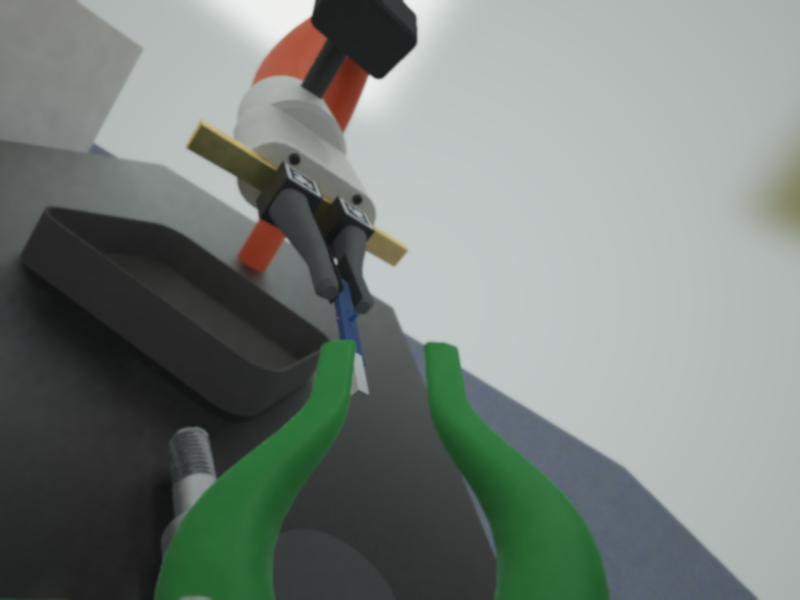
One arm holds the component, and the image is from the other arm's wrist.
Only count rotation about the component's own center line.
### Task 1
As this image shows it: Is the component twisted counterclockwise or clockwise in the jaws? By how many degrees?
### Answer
Clockwise, 5.2°

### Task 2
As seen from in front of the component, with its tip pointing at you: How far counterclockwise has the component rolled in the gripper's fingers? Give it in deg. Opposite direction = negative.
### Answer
-5.2

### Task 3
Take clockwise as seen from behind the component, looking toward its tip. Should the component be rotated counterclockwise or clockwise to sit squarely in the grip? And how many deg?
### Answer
Clockwise, 5.2°
